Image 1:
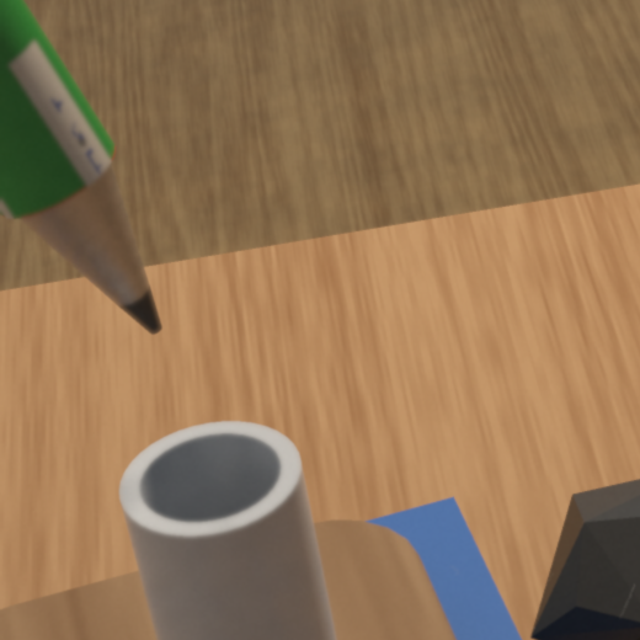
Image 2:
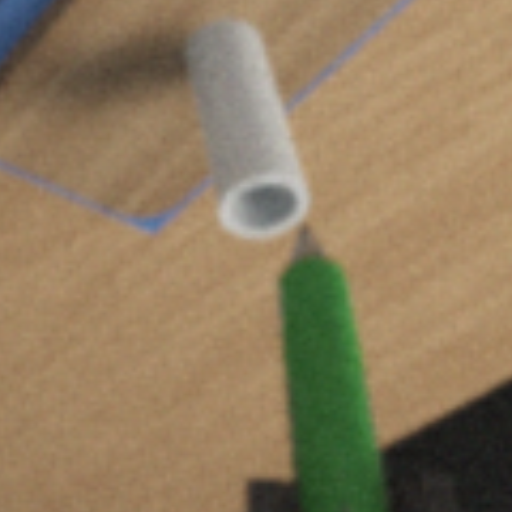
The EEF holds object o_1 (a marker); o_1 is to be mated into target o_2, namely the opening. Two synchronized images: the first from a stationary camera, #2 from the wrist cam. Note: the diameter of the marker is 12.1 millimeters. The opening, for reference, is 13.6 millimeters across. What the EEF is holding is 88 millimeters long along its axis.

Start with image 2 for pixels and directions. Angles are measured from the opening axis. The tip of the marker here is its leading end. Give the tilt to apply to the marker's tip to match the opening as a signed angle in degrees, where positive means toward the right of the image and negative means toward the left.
-5°
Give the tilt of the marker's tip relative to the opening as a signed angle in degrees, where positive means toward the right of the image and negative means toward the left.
+5°
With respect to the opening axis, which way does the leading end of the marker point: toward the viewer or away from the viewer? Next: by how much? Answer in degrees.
18° away
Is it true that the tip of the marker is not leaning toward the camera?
Yes
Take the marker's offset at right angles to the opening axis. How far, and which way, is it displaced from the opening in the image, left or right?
6.2 mm right
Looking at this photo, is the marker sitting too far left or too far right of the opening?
It's sitting too far right.
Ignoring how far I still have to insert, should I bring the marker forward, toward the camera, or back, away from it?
I should bring it back.
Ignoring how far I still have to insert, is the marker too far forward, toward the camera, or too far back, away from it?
It's too far forward.
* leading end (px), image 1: [156, 330]
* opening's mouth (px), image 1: [210, 476]
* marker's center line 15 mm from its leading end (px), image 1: [75, 206]
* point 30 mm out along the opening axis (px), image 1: [149, 212]
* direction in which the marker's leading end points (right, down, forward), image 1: [0.38, 0.74, 0.55]
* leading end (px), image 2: [304, 225]
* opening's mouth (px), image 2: [264, 207]
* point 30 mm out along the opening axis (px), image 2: [296, 333]
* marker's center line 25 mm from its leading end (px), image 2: [315, 310]
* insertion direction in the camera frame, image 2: [-0.16, -0.74, 0.66]
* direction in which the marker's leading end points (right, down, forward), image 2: [0.00, -0.53, 0.85]
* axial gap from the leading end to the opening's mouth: 12.1 mm
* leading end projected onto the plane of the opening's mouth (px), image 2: [290, 178]
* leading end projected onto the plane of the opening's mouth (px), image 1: [180, 430]
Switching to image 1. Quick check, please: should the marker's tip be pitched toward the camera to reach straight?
No
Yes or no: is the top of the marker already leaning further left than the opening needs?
yes
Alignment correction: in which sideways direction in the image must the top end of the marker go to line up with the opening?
Right
